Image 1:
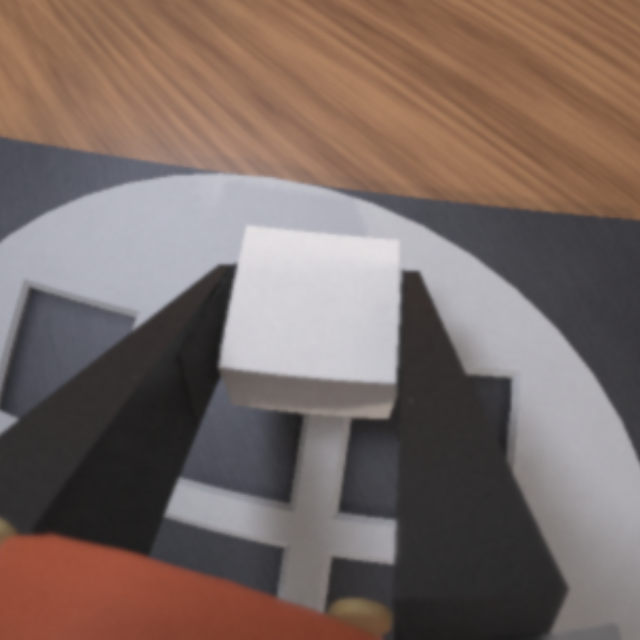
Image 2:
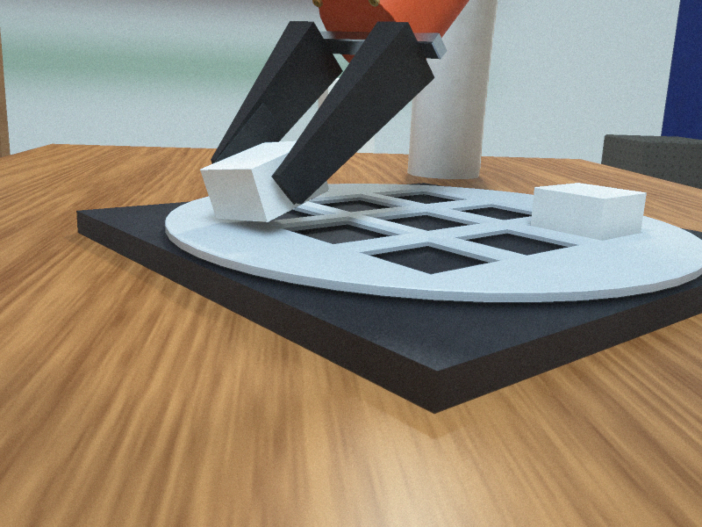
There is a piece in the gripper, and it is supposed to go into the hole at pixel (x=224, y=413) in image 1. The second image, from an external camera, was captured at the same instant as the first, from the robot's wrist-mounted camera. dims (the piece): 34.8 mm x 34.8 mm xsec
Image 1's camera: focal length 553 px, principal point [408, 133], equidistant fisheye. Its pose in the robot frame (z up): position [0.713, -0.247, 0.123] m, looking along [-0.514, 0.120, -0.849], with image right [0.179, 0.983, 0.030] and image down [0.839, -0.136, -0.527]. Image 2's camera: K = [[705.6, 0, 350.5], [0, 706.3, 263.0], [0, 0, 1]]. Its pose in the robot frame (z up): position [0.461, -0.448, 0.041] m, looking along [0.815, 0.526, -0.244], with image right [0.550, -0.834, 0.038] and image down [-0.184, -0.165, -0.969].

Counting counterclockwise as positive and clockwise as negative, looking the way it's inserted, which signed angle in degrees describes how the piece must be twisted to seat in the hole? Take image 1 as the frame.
-6°
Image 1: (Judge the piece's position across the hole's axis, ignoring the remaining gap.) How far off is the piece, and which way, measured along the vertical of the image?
18.0 mm toward the top
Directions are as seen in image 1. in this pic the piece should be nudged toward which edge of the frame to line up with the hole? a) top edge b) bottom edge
b
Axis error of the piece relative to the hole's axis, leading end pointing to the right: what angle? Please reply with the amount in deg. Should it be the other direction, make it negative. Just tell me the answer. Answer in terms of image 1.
-7
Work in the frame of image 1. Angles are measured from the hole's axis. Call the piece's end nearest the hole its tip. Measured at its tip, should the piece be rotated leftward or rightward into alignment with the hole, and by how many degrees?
Rightward, 7°
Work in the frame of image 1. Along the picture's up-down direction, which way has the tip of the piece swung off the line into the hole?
Downward
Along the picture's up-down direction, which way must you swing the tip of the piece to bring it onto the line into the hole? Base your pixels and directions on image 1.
Upward
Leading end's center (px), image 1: [314, 345]
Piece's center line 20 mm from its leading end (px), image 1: [316, 304]
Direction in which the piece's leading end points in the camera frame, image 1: [-0.15, 0.74, 0.66]
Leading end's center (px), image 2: [272, 204]
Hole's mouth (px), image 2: [341, 229]
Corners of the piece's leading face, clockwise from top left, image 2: [216, 218], [276, 189], [329, 190], [267, 222]
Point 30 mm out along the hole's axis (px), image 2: [344, 156]
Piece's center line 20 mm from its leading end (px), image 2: [258, 159]
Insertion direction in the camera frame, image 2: [-0.04, 0.97, 0.24]
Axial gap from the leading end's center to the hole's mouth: 8.7 mm
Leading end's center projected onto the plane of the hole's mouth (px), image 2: [272, 225]
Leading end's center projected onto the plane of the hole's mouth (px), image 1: [319, 351]
